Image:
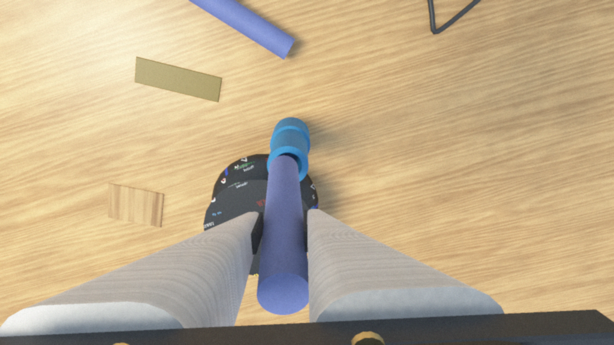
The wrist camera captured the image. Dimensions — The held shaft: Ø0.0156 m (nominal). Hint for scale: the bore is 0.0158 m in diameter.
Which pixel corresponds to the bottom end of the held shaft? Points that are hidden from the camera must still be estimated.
[283, 169]
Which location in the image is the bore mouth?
[287, 166]
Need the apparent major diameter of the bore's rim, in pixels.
28 px
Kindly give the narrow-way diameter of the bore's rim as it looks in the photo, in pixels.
26 px
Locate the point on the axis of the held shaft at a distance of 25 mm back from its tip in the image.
[283, 189]
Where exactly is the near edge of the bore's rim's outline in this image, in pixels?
[289, 153]
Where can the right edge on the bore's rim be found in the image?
[301, 167]
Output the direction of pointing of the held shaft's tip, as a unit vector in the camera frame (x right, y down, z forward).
[-0.07, -0.39, 0.92]
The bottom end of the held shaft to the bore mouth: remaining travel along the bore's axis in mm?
11.7 mm
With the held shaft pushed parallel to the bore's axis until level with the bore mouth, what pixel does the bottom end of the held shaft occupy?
[284, 161]
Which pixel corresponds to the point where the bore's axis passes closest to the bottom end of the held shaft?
[286, 173]
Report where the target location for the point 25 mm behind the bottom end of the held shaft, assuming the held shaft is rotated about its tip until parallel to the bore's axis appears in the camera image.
[280, 187]
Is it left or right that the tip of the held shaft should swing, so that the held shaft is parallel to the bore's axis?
Right
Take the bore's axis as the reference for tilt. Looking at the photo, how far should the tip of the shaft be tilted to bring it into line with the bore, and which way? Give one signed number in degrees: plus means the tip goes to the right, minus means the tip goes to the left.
3°
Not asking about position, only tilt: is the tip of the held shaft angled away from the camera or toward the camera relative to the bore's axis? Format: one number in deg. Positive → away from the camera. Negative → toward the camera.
-2
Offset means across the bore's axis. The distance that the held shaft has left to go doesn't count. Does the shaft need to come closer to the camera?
No.
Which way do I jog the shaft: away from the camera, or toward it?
away
